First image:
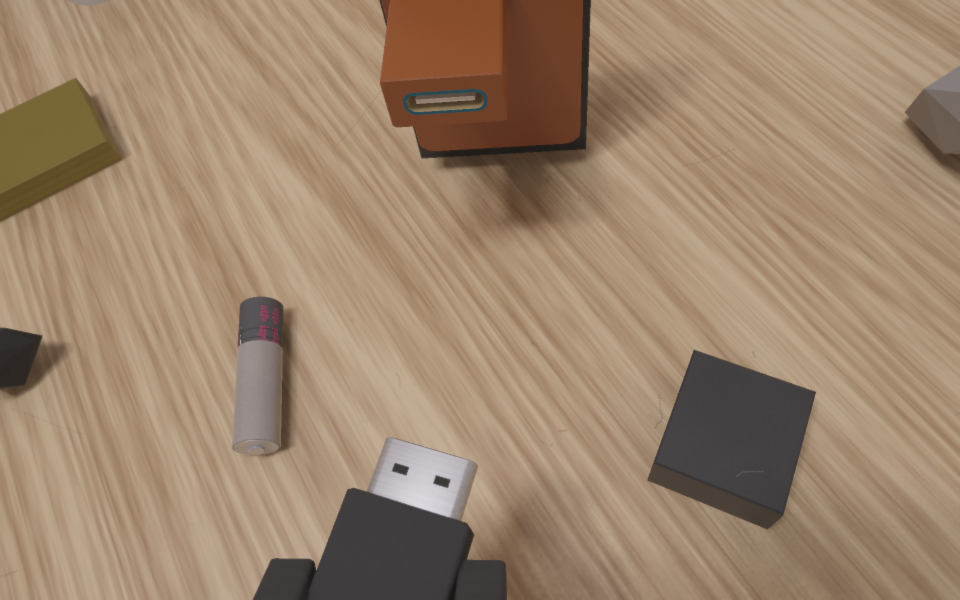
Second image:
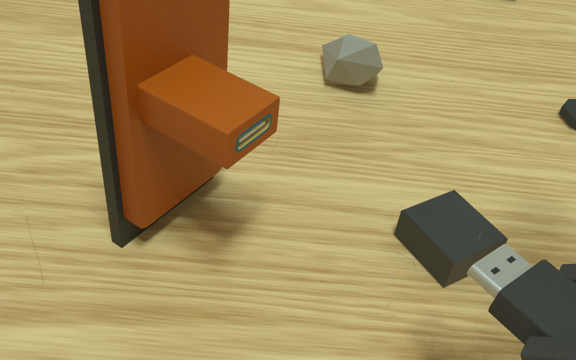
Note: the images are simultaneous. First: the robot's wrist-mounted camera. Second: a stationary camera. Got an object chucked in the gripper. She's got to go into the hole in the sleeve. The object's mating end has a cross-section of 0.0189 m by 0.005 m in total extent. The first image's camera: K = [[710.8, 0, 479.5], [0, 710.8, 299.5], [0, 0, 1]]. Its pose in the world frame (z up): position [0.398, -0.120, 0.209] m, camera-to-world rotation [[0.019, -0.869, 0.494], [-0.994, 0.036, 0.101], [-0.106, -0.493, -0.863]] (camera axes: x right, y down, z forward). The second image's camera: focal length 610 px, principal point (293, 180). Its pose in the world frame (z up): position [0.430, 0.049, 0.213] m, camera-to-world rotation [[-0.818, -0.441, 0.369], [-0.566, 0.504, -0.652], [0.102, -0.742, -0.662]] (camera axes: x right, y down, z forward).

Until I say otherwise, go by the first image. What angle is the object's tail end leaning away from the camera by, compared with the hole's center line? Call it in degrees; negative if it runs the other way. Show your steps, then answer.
If it were straight, the object would be seen about 72° from end-on
It's seen about 79° from end-on
Its tail end leans 79 - 72 = 7° further from the camera, so its tip points nearer to the camera
Answer: +7
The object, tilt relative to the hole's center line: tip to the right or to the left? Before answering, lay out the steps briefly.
Tip at (432, 451)
20 mm back along its center line: (396, 555)
If it were straight, that would be at (426, 559)
The difference has a component of 30.0 px to the left
At about 5.52 px/mm, that's 30.0 / 5.52 = 5.4 mm
Its tail end leans asin(5.4 / 20) = 16° that way, so its tip points to the right
Answer: Right
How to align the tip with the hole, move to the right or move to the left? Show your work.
Tip at (432, 451), hole at (445, 102)
Gap along the axis ≈ 89.9 mm
Pushed straight in, it lands at (450, 110)
Its miss has a component of 5.6 px to the right
Scale that way ≈ 3.93 px/mm
Offset = 5.6 / 3.93 = 1.4 mm
Answer: Left
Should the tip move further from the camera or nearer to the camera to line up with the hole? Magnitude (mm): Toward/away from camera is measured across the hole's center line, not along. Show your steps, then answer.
The first image: tip at (432, 451), hole at (445, 102)
The second image: tip at (486, 258), hole at (254, 132)
Let g be the gap along the axis, d the offset away from the first image's camera, and s the offset to the right in the first image
s ≈ 1.4 mm
In the first image it looks 65.4 mm out along the axis: 0.71 g + 0.71 d = 65.4
In the second image it looks 1.5 mm across the axis (down is positive): 0.85 d - 0.53 s = 1.5
Solving: g = 89.5 mm, d = 2.6 mm
Answer: 2.6 mm nearer
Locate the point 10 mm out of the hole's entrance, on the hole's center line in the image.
(443, 131)
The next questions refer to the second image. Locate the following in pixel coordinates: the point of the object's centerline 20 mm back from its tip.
(539, 303)
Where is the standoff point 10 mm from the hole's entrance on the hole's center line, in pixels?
(276, 144)
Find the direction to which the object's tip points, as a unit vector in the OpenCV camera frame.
[-0.62, -0.60, 0.51]
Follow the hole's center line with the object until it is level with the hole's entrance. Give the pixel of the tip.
(255, 137)
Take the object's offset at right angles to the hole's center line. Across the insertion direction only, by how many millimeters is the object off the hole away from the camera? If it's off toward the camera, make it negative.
+2.6 mm
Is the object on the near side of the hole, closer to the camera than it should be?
No
